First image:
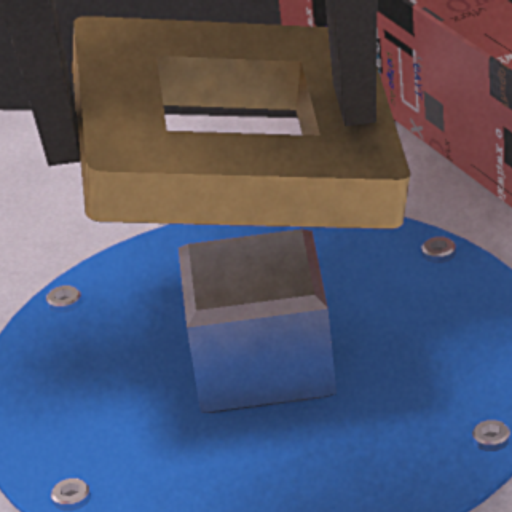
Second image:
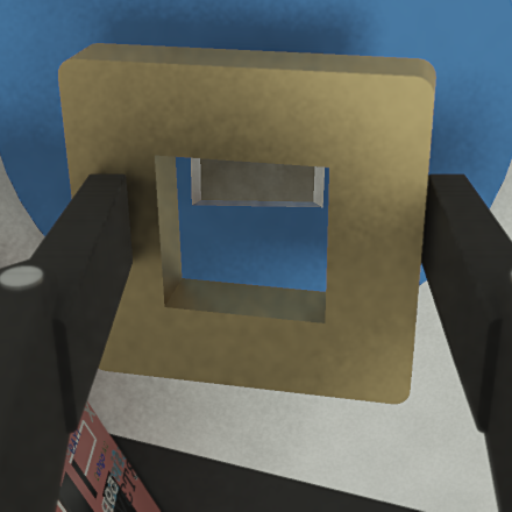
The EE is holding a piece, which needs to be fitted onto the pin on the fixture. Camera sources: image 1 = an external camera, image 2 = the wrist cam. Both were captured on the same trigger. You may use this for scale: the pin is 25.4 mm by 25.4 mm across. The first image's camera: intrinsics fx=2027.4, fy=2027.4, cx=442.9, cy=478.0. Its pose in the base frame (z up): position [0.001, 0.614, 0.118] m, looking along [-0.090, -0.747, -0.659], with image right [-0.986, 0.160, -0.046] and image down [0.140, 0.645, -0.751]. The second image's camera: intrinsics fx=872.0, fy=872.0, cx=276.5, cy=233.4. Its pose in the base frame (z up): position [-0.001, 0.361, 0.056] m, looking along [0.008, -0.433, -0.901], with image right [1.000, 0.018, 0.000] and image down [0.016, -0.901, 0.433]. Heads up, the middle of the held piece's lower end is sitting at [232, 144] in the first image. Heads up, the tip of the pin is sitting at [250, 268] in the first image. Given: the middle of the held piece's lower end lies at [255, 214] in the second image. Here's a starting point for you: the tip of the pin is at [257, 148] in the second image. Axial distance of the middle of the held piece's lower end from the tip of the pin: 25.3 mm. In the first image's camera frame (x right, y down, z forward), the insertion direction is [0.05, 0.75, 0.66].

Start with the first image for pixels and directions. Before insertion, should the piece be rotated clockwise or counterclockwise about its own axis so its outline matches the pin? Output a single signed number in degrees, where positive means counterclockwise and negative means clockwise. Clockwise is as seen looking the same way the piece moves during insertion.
-1.0
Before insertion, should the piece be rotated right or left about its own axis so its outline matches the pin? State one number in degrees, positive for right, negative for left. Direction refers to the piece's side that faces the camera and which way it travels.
-1.0
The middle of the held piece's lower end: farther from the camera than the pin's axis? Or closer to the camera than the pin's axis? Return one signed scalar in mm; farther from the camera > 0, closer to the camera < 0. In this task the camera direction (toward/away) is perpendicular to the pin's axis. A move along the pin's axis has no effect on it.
2.1
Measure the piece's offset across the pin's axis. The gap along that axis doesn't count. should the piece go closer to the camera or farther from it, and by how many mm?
closer to the camera, 2.1 mm
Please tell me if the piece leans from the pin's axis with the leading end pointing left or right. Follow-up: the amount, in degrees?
10.9 deg left
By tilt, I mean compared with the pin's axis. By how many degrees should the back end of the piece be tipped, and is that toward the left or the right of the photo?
10.9°, toward the left.
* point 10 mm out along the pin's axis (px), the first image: [244, 223]
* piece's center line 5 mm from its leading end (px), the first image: [234, 119]
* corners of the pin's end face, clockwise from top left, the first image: [188, 243], [301, 228], [314, 294], [195, 310]
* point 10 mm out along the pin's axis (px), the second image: [256, 167]
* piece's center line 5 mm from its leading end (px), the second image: [248, 228]
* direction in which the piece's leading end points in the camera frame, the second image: [0.19, -0.43, 0.88]
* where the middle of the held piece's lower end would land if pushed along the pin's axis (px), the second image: [258, 158]
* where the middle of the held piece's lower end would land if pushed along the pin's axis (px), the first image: [248, 262]
